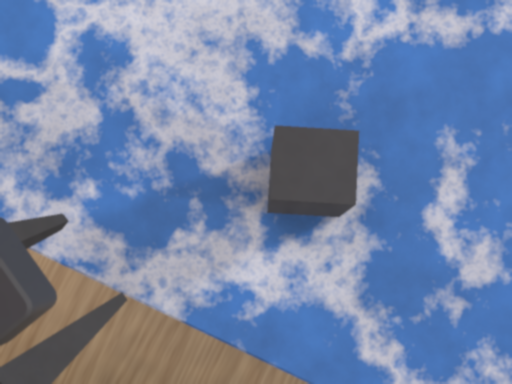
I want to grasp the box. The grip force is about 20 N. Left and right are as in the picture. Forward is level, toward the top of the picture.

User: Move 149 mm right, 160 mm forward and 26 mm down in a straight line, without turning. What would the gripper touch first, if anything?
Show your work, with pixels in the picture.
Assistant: Path of the gripper's tip: (91, 260) to (301, 50)
Height above the table: 115 mm to 88 mm
After 154 mm, a finger hits the box at (273, 146).
Answer: The box
